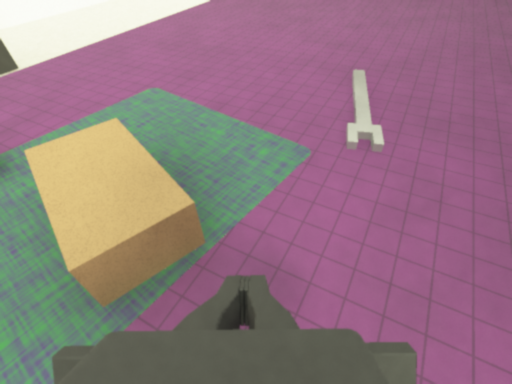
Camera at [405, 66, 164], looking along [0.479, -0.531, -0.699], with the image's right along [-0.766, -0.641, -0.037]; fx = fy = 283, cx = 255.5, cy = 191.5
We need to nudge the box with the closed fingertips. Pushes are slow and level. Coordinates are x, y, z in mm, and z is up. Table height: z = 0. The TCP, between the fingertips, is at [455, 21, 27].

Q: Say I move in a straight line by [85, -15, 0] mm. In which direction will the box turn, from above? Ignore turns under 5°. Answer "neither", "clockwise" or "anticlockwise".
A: anticlockwise
